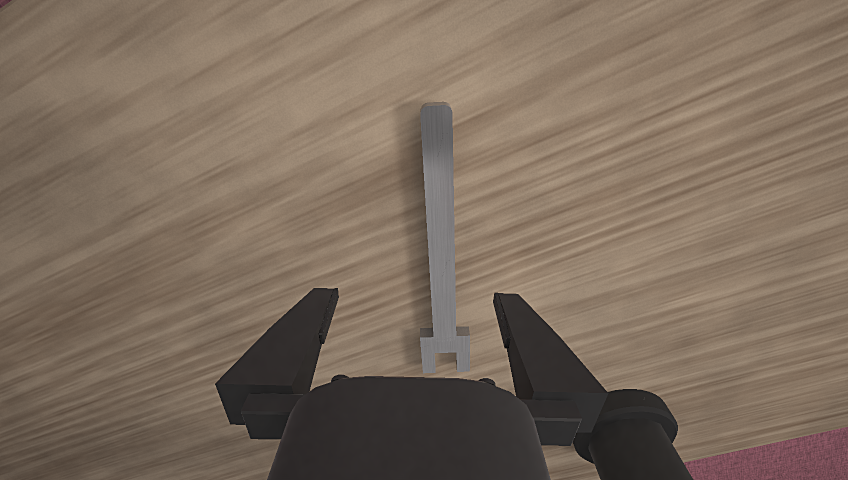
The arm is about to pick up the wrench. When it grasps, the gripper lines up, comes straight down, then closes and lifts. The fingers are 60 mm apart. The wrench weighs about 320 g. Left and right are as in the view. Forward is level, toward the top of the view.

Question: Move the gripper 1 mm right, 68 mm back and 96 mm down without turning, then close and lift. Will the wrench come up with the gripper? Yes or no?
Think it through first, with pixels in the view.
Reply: Open fingertips: [378, 283] and [463, 286]
Their height above the table: 5 mm
Way in: clear.
The fingers overlap it by 5 mm from their tips.
Width at the pads: 16 mm
Once gripped, the pads press on it head-on.
Weight: about 320 g
Center of mass: [442, 274], 9 mm horizontally from the middle of where it's gripped
The pads can hold that.
Answer: Yes
